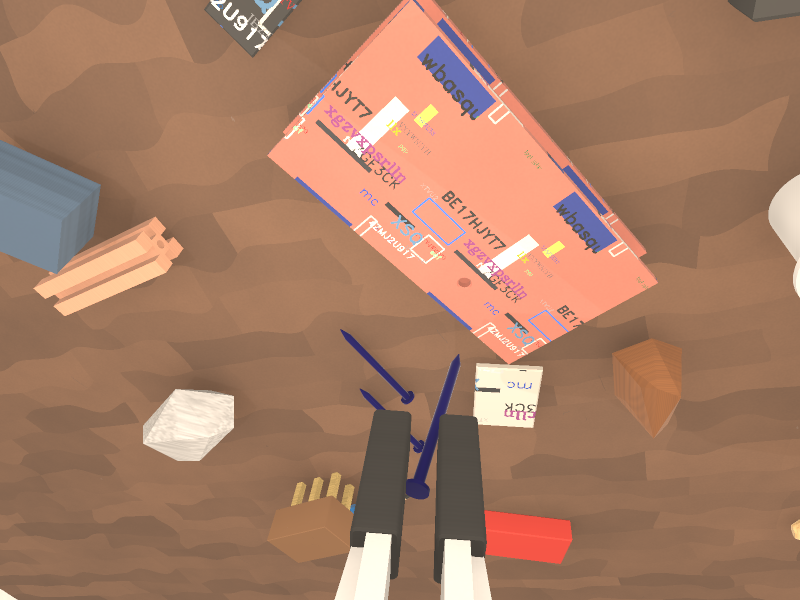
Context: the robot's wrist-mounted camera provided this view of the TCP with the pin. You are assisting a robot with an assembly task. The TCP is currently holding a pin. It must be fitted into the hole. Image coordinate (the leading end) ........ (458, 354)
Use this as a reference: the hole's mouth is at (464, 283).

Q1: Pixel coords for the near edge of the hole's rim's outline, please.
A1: (464, 278)
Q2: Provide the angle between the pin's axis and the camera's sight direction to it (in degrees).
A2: 45.1 degrees
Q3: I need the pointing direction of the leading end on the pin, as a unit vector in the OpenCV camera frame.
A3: [0.28, -0.60, 0.75]
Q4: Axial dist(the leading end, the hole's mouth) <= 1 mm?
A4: No
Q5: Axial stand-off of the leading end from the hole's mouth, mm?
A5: 26 mm
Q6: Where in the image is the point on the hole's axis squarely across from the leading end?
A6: (461, 339)
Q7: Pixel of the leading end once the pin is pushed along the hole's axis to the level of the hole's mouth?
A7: (461, 298)
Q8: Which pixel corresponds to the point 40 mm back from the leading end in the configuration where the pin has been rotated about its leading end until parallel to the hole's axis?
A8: (452, 472)
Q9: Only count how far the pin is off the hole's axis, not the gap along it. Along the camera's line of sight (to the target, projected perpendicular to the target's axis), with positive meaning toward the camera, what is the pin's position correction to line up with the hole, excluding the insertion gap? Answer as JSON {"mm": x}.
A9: {"mm": 6}
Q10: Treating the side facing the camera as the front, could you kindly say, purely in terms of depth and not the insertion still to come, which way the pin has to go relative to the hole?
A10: Toward the front
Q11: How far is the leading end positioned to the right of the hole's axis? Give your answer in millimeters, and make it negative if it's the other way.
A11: -1
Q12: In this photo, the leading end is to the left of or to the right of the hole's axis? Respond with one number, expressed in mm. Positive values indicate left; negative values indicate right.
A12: 1
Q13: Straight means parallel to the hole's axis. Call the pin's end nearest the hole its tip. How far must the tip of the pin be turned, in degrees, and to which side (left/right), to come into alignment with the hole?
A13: 10.3 degrees, left
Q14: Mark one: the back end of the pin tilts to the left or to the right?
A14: left
